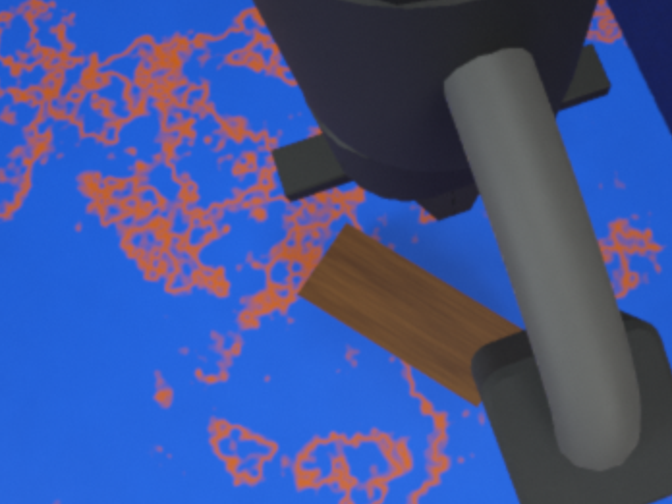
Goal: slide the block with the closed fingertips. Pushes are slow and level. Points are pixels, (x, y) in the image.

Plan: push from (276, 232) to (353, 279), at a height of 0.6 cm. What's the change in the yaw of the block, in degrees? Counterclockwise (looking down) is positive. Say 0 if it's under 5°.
0
